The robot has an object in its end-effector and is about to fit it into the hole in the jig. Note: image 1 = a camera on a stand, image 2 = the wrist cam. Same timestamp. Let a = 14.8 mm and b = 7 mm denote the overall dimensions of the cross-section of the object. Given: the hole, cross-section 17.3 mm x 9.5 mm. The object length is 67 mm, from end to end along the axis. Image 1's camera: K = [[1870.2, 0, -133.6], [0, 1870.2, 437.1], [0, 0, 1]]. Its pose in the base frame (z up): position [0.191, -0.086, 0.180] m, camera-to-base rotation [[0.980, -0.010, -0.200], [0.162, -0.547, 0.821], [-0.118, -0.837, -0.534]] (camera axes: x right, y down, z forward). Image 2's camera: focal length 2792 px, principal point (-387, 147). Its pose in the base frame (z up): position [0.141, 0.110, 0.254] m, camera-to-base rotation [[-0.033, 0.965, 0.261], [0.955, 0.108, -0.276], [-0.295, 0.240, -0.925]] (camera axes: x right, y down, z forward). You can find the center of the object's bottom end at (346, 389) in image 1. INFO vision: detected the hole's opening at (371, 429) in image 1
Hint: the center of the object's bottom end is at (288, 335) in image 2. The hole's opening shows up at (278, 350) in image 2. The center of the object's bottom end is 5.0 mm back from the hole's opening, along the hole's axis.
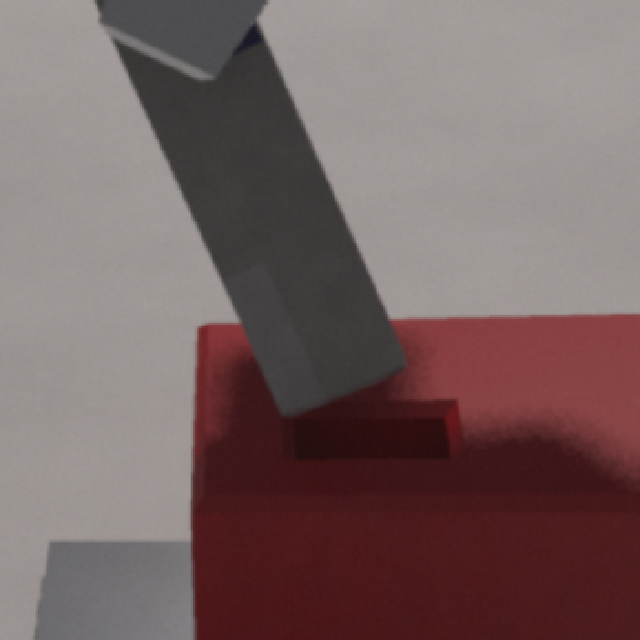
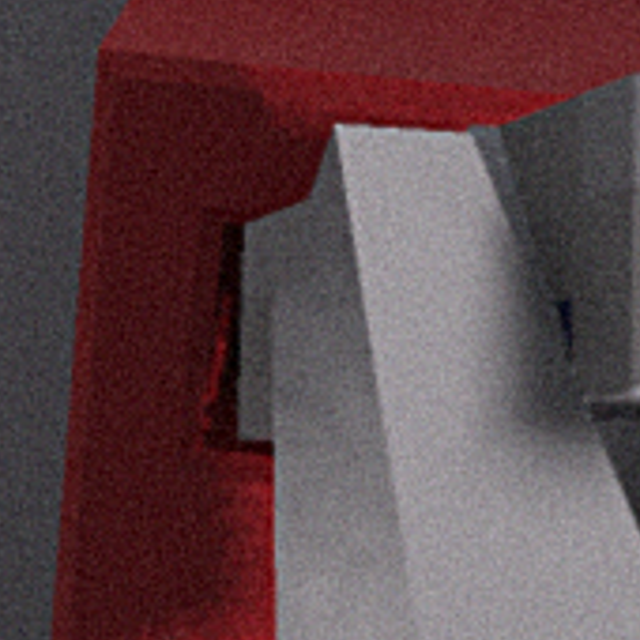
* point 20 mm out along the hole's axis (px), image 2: (255, 445)
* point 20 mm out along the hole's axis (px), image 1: (376, 276)
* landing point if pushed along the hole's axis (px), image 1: (345, 426)
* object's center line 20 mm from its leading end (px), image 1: (275, 231)
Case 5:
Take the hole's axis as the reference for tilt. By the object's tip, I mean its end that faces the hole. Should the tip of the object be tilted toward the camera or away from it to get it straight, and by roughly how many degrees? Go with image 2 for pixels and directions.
Toward the camera, 26°
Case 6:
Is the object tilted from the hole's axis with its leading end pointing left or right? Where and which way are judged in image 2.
left
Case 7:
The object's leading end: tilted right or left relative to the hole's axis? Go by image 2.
left
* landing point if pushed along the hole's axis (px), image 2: (293, 313)
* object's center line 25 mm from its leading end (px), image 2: (408, 307)
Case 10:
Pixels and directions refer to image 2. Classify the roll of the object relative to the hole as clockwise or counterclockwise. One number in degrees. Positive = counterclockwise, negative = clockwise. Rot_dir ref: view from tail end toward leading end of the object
1
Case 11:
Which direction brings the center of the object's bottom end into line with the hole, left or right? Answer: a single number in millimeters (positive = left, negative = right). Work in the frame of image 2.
0
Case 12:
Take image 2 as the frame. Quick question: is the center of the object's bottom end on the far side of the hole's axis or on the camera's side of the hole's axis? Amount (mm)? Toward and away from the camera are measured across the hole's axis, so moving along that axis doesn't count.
3 mm to the camera's side
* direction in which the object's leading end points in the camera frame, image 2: [-0.05, 0.13, 0.99]
